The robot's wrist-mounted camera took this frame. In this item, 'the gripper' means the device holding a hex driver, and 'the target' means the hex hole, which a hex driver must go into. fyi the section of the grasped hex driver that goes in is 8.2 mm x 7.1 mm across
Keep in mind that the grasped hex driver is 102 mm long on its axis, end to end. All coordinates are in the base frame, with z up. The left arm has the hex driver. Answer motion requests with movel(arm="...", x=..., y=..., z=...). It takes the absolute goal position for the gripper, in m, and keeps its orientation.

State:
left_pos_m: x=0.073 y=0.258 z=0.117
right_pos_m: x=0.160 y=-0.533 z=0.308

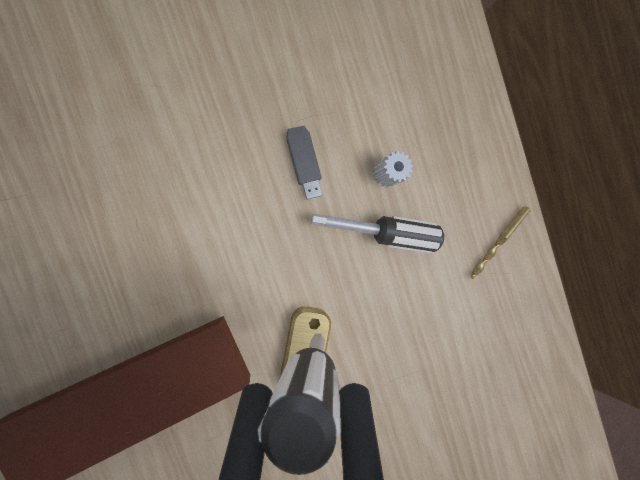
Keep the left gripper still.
movel(arm="left", x=0.073, y=0.258, z=0.117)
